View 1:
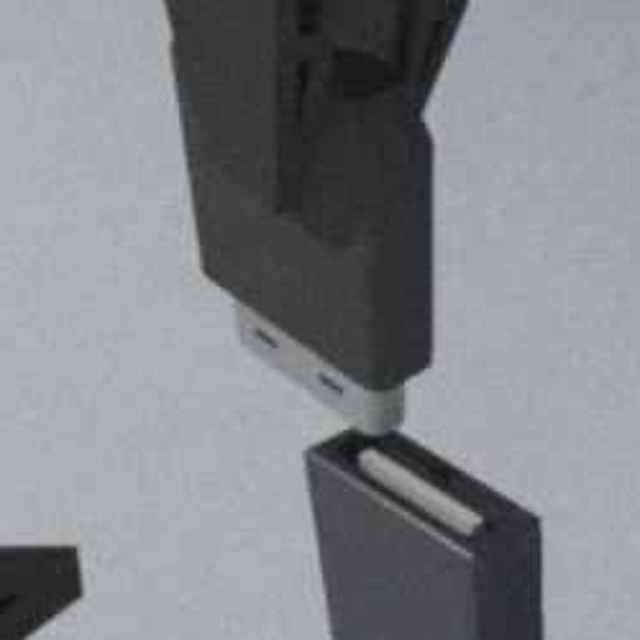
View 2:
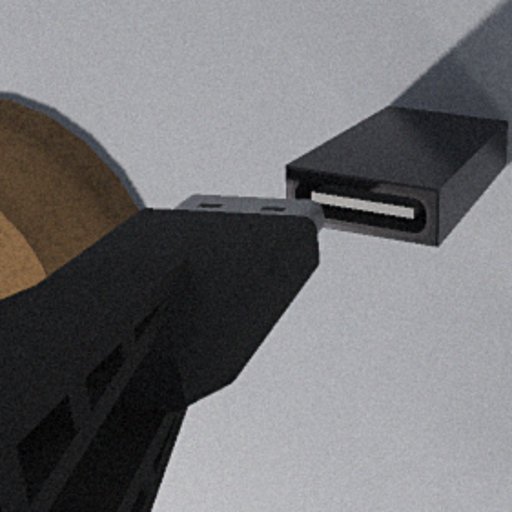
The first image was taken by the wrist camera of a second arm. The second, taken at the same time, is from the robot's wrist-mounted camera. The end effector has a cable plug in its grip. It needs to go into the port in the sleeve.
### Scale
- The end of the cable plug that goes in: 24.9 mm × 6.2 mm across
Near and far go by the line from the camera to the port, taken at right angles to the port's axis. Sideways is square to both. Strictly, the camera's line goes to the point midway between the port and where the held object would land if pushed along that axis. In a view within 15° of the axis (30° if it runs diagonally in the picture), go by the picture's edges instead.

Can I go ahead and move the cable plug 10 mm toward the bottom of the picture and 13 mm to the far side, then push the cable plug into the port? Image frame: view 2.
No. That move goes the wrong way. Tilt the cable plug's tail end 7.4° toward the top of the picture and 5.0° to the far side, pivoting on its tip. Turn it 2.6° clockwise, as seen from its tail end. Shift the cable plug 10 mm toward the bottom of the picture and 13 mm to the near side. Then push it straight in.
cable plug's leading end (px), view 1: [320, 378]
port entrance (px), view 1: [419, 481]
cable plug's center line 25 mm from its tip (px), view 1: [308, 198]
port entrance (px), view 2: [359, 206]
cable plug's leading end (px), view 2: [255, 212]
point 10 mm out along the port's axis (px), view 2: [331, 229]
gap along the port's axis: 7 mm
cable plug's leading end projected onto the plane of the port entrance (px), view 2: [279, 197]
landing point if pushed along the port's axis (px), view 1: [327, 428]
